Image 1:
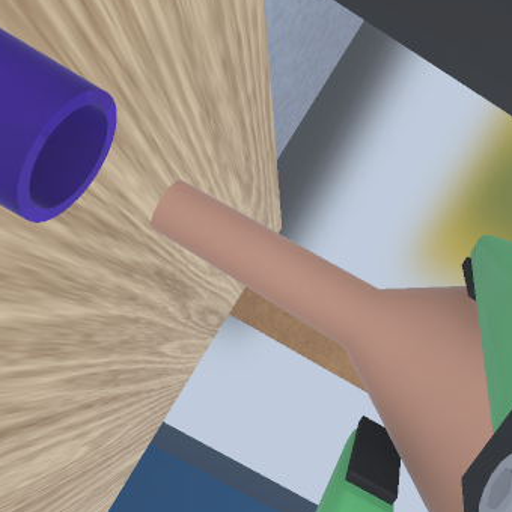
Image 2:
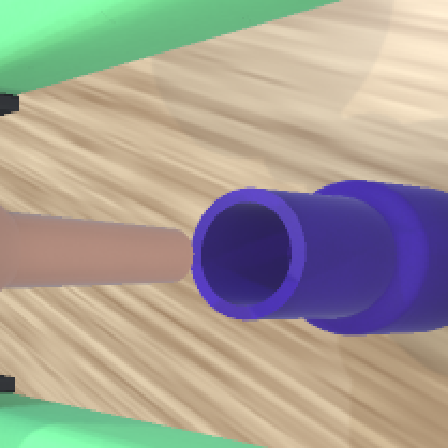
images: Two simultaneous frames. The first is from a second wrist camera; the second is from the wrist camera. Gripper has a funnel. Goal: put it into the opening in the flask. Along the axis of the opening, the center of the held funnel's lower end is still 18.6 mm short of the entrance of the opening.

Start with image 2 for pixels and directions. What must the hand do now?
Shift the funnel 3 mm toward the camera. Then guide it straight in.
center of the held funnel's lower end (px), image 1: (167, 204)
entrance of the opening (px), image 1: (70, 157)
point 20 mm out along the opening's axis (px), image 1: (166, 213)
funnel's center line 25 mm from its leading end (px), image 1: (279, 269)
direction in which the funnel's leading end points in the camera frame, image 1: [-0.85, -0.51, -0.12]
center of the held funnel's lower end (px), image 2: (171, 255)
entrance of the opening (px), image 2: (243, 254)
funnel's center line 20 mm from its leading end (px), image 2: (98, 253)
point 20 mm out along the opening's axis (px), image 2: (178, 251)
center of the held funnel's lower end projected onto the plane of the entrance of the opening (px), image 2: (231, 257)
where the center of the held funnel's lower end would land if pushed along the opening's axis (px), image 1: (80, 153)
